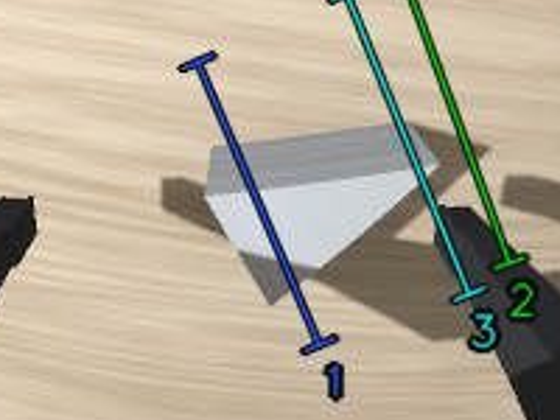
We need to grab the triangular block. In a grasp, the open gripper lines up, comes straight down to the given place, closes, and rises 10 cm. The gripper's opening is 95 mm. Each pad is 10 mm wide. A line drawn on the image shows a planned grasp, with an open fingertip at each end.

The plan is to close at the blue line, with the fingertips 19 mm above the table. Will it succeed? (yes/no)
yes
